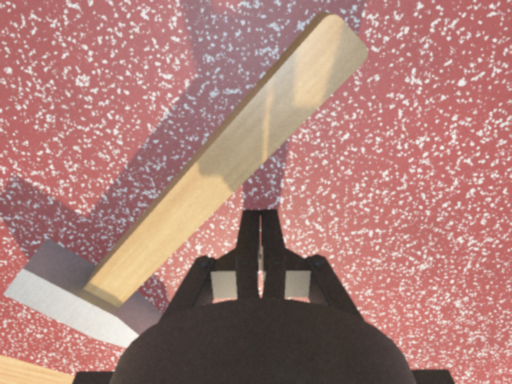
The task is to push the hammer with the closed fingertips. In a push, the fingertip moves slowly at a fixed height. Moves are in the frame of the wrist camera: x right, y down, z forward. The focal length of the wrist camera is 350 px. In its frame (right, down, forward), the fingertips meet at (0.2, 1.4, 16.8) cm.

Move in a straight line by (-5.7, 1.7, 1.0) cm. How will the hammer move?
It slides, and turns counterclockwise by about 20° (seen from above).
